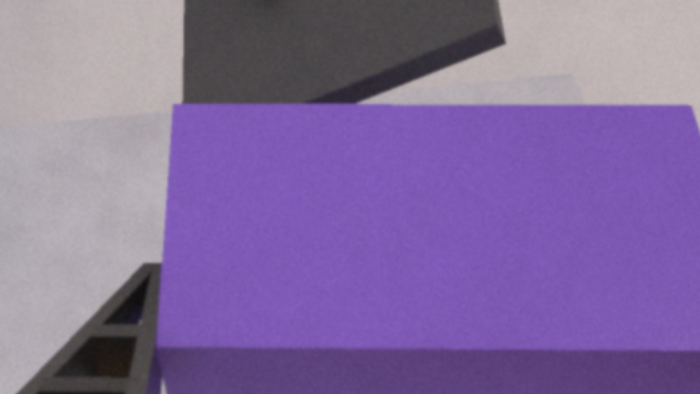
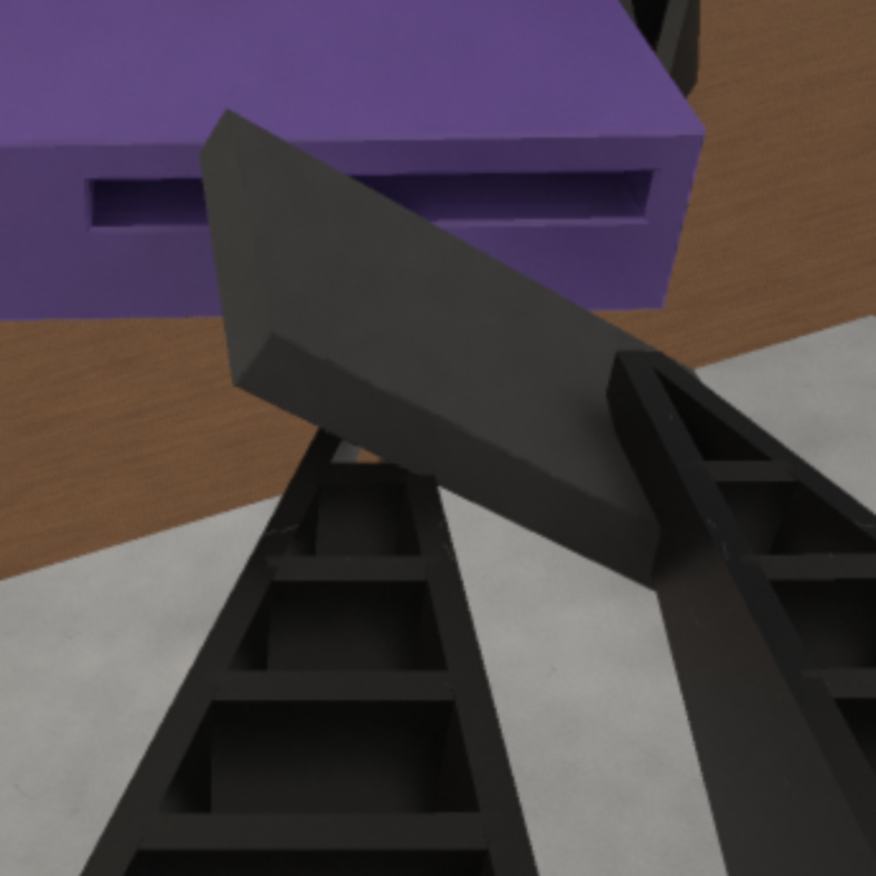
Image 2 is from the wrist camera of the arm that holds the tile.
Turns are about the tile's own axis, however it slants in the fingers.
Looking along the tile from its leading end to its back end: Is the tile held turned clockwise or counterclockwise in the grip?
counterclockwise
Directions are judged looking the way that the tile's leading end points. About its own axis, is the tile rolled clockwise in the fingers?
yes
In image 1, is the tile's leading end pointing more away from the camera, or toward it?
toward
